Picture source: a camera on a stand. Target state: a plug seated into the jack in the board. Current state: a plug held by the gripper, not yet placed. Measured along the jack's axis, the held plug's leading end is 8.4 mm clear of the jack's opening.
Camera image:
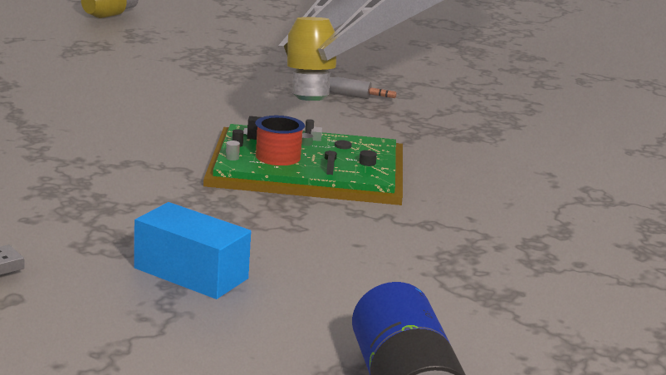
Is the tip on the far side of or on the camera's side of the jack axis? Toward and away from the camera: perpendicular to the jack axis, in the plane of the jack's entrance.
Far side

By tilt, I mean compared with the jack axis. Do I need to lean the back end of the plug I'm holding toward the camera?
Yes.

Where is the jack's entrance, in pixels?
(280, 124)

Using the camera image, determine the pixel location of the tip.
(310, 98)

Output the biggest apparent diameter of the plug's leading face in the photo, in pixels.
26

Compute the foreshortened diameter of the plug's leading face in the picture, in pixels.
4

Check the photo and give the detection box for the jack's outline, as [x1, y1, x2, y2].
[261, 117, 299, 131]

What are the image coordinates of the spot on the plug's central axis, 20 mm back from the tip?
(312, 52)

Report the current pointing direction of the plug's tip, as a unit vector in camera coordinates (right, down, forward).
[-0.03, 0.96, 0.26]

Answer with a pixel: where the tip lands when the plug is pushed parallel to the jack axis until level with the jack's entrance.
(309, 116)

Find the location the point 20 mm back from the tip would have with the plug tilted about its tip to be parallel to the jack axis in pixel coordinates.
(314, 54)
